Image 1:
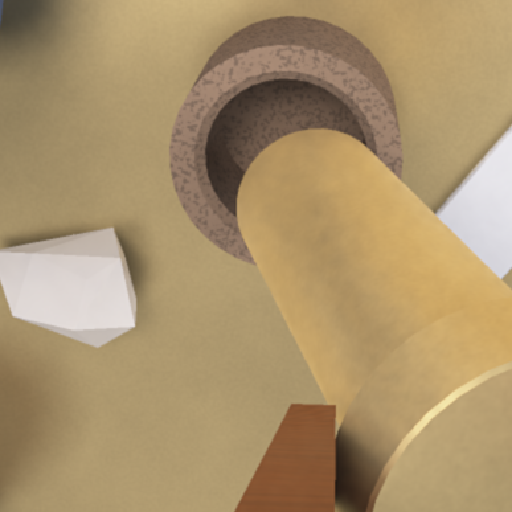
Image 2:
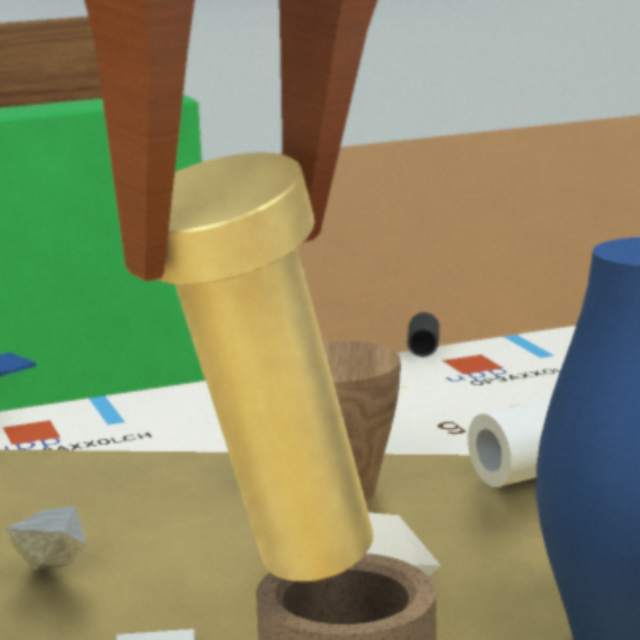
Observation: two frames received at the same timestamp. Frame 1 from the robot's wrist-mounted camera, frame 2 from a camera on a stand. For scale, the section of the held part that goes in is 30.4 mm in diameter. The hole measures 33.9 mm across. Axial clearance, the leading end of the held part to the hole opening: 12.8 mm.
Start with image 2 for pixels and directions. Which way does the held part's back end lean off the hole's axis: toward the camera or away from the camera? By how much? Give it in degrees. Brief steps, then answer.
If it were straight, the held part would be seen about 65° from end-on
It's seen about 55° from end-on
Its back end leans 65 - 55 = 10° toward the camera, so its tip points away from the camera
=> toward, 10 degrees
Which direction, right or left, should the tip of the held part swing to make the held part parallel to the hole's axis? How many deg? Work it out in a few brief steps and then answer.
Tip at (318, 549)
50 mm back along its center line: (272, 391)
If it were straight, that would be at (312, 371)
The difference has a component of 40.3 px left
At about 3.97 px/mm, that's 40.3 / 3.97 = 10.2 mm
Its back end leans asin(10.2 / 50) = 12° that way, so its tip points right
=> left, 12 degrees
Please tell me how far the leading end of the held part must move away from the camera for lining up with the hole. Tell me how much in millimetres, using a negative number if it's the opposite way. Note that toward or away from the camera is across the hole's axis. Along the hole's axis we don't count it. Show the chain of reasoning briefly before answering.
Image 2: tip at (318, 549), hole at (345, 590)
Image 1: tip at (311, 201), hole at (285, 162)
Let g be the gap along the axis, d the offset away from image 2's camera, and s the offset to the right in image 2
s ≈ -6.8 mm
In image 2 it looks 11.0 mm out along the axis: 0.89 g + 0.45 d = 11.0
In image 1 it looks 6.6 mm out along the axis: 0.3 g + 0.8 d - 0.52 s = 6.6
Solving: g = 12.9 mm, d = -1.0 mm
=> 1.0
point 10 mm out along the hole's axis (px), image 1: (283, 177)
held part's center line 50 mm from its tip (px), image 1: (388, 307)
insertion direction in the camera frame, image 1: [0.02, -0.39, 0.92]
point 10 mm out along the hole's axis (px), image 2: (344, 557)
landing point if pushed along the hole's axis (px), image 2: (320, 593)
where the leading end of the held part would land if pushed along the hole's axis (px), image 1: (313, 180)
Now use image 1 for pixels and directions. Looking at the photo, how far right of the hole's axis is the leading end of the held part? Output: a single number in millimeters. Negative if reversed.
6.1
